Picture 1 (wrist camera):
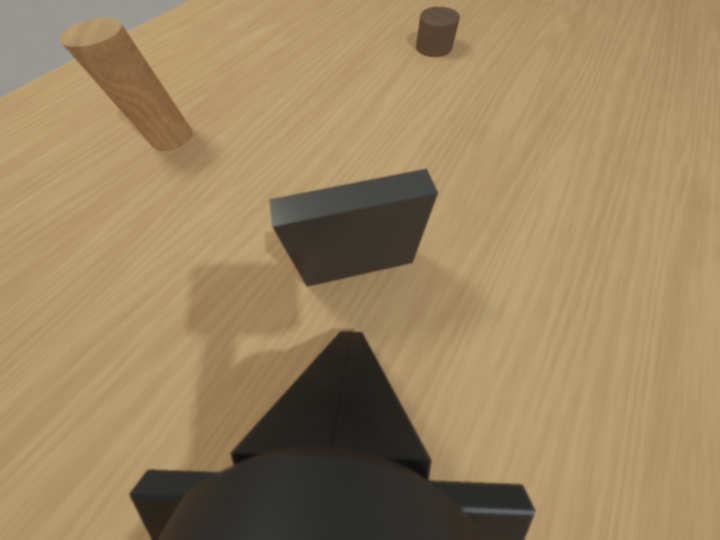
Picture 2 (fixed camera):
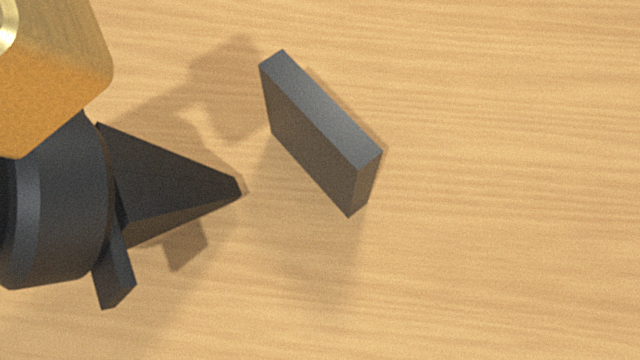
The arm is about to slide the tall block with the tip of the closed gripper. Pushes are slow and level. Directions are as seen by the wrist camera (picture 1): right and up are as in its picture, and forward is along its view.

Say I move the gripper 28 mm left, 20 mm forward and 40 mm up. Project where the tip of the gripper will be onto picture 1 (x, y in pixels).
(306, 259)

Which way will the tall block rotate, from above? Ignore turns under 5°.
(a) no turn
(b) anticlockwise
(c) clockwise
c
